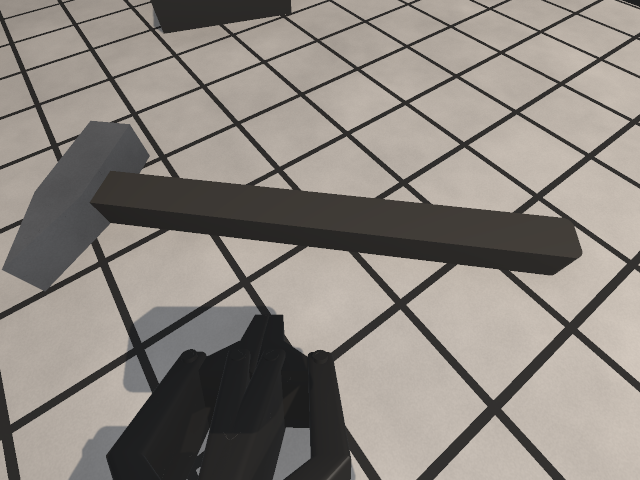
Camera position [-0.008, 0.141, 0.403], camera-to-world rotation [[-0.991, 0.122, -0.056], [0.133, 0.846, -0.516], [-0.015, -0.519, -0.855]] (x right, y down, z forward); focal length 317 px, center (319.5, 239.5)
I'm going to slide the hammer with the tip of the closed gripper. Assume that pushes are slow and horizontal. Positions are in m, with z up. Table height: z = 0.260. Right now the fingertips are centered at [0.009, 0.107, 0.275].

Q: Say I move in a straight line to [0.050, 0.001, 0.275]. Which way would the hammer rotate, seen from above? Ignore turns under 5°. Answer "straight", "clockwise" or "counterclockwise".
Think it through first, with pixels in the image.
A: The push goes from [270, 339] to [188, 160].
In the image, it goes mostly up.
The center of mass is at [120, 191]. Projected to the push's height, it's at [117, 187].
The push's line passes right of the center of mass.
Pushing up, right of the center of mass, turns it counterclockwise.
Answer: counterclockwise

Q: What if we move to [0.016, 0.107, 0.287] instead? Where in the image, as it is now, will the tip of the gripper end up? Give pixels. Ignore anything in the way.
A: [244, 334]
